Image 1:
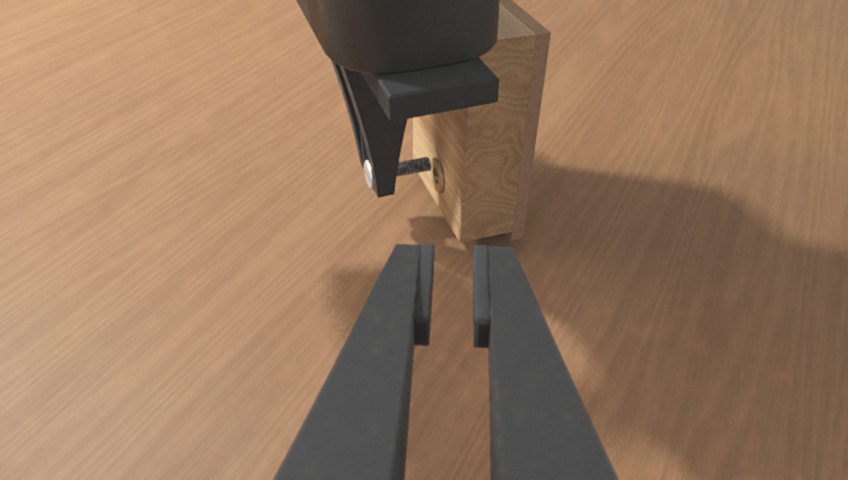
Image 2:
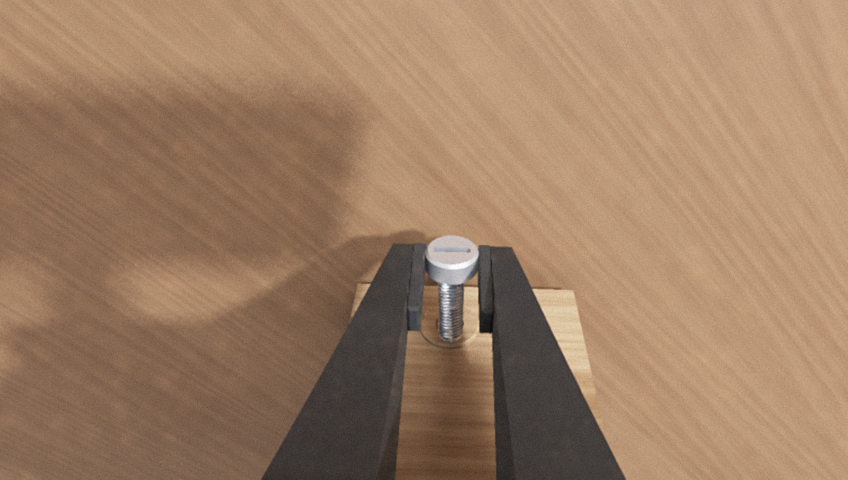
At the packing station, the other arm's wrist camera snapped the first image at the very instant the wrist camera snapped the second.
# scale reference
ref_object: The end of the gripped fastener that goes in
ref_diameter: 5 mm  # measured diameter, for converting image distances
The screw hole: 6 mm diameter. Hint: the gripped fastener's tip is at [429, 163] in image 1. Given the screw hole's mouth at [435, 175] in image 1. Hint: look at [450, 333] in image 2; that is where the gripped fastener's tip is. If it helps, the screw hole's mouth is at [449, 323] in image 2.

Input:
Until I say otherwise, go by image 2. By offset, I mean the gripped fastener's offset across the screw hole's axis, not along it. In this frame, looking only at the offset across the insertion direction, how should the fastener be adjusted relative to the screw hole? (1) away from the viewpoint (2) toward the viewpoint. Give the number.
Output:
1

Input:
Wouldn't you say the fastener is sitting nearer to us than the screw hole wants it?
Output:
Yes

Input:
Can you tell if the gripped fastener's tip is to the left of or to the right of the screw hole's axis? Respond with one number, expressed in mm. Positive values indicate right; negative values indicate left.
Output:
0.2
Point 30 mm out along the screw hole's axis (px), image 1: [348, 191]
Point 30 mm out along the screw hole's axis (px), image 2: [452, 202]
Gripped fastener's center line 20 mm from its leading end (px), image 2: [451, 253]
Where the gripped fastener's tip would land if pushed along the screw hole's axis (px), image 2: [450, 341]
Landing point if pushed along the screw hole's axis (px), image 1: [435, 162]

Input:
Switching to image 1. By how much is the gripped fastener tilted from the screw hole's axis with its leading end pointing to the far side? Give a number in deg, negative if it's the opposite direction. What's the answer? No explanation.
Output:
0
